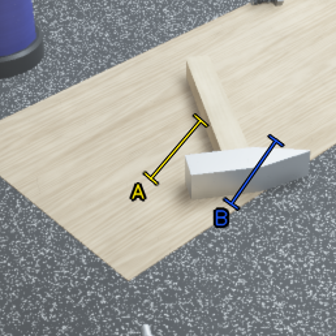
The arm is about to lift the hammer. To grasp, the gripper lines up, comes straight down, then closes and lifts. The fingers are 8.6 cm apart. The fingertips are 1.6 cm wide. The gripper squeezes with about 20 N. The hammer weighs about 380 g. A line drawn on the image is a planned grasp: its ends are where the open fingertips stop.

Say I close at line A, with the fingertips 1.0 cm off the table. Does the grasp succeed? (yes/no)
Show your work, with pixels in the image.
Open fingertips: (150, 178) and (200, 120)
Way in: a finger hits the hammer at (207, 114).
Answer: no
